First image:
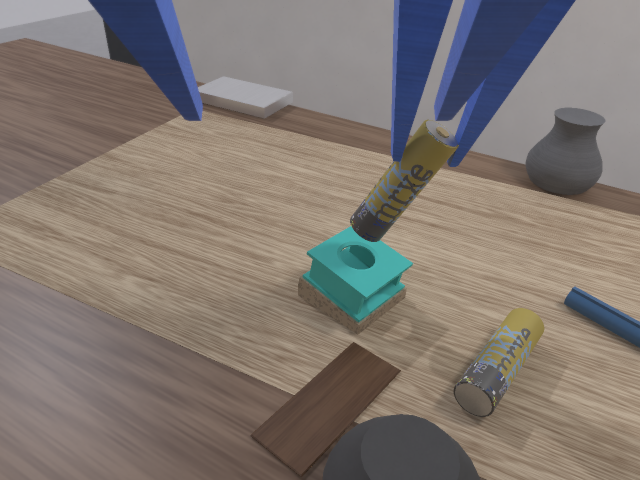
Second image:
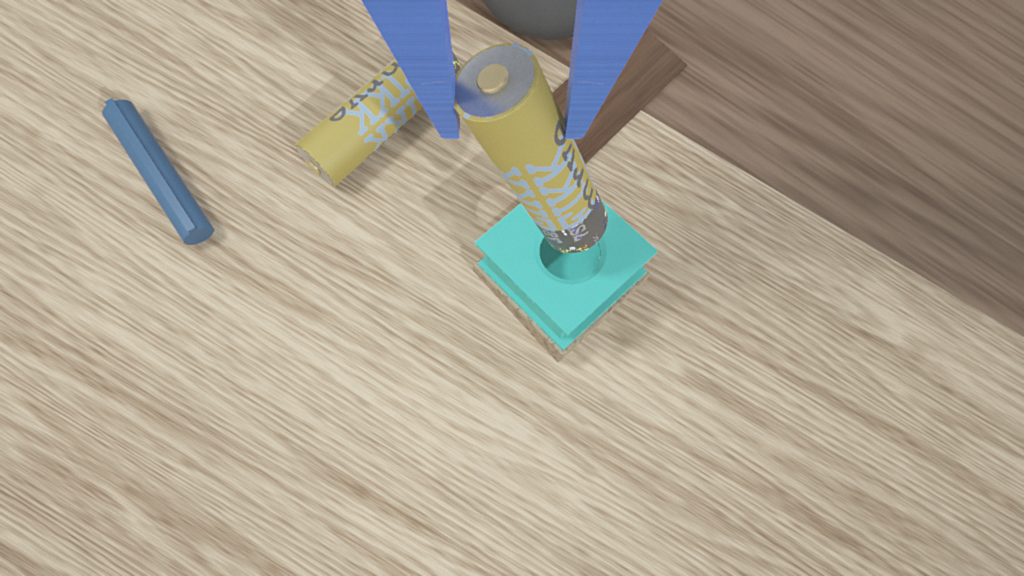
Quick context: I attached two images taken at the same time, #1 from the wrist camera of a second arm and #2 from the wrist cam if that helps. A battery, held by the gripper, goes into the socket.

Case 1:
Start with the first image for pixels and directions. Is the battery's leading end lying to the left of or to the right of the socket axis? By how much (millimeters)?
0.0 mm
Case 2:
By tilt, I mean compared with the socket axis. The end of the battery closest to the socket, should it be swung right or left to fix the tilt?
It should be swung right.
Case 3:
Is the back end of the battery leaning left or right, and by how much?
Right, 20°
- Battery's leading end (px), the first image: x=365, y=228
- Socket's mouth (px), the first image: x=358, y=255
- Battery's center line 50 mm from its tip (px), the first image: x=417, y=163
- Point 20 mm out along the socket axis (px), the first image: x=365, y=229
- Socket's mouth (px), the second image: x=570, y=250
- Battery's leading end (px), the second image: x=575, y=223
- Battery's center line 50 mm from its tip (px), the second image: x=523, y=132
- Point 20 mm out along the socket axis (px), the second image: x=575, y=225
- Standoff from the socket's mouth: 21.1 mm
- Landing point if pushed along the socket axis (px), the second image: x=569, y=250
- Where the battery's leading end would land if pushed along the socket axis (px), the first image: x=358, y=255
